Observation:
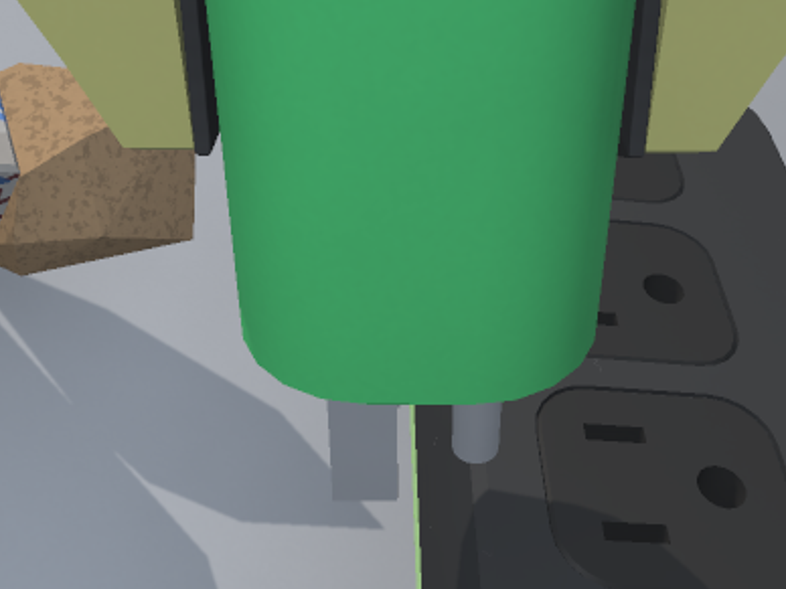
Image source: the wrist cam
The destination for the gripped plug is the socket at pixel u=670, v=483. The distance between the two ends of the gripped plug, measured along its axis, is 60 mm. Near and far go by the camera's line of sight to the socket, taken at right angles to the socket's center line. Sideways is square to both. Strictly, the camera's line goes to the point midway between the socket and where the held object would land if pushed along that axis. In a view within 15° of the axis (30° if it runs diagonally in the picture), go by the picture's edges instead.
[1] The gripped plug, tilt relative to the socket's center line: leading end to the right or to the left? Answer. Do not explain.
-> Right
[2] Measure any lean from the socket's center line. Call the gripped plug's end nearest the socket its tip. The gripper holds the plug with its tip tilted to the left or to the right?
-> The tip is tilted to the right.
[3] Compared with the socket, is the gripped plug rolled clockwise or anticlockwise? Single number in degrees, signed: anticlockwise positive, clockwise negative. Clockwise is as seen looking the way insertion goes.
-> -2.8
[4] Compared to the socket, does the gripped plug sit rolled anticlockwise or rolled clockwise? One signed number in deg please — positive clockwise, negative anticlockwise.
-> +2.8
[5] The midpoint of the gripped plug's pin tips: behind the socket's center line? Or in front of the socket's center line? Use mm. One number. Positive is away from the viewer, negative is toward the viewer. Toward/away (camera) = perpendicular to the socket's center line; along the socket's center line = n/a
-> -12.1
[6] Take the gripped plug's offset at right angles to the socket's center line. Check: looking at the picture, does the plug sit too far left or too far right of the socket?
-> Too far left
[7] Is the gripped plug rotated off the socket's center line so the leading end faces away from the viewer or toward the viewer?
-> Toward
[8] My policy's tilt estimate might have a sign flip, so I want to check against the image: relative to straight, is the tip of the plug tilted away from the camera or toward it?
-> The tip is tilted toward the camera.
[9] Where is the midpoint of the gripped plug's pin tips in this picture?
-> (418, 449)
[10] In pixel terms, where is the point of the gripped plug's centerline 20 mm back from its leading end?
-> (418, 297)
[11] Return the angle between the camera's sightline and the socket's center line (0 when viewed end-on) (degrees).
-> 41.0 degrees
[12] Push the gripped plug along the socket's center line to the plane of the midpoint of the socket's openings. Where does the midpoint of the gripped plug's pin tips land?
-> (412, 474)
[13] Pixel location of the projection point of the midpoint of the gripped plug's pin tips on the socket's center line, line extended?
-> (682, 460)
